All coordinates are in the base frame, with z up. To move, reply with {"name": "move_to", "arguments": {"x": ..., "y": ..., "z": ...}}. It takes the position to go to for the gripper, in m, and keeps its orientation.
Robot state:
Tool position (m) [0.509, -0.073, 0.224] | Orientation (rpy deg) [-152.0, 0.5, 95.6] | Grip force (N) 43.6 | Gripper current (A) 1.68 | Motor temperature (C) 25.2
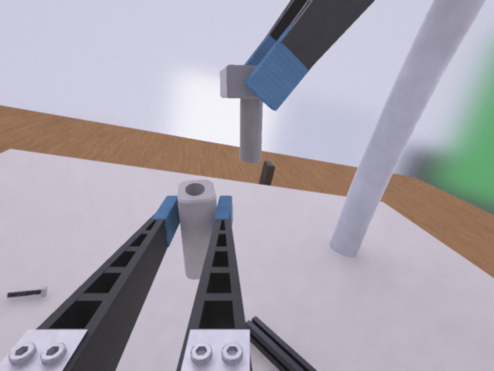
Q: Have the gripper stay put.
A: {"name": "move_to", "arguments": {"x": 0.509, "y": -0.073, "z": 0.224}}
